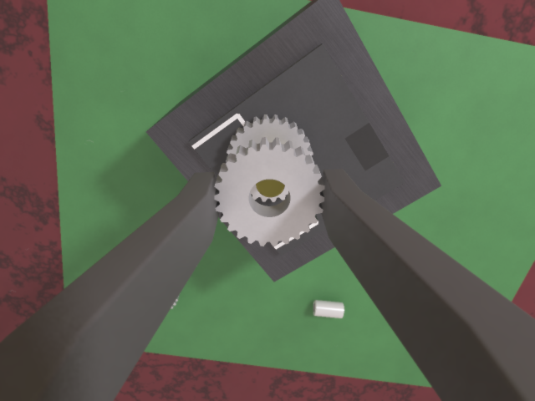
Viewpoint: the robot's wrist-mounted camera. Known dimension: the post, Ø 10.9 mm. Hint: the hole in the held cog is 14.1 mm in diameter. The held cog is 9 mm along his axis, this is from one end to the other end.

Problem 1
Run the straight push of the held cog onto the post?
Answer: Yes. It's lined up and straight, so push it straight on.

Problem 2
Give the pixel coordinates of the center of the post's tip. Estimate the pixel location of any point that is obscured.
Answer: [270, 185]

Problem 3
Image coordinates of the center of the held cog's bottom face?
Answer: [269, 188]

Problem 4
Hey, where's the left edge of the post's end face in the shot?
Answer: [258, 185]

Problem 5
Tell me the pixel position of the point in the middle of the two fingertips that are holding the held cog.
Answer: [269, 193]

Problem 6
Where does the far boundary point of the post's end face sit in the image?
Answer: [270, 196]

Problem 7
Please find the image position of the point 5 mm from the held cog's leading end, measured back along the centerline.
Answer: [269, 194]

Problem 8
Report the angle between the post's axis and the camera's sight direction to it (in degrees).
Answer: 22.4°

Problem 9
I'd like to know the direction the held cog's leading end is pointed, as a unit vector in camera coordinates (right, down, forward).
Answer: [-0.01, -0.42, 0.91]

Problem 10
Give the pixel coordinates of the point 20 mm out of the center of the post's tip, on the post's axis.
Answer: [271, 208]

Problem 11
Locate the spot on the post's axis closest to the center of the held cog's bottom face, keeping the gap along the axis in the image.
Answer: [270, 189]

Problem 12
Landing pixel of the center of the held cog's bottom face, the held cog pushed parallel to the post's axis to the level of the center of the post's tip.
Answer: [269, 183]
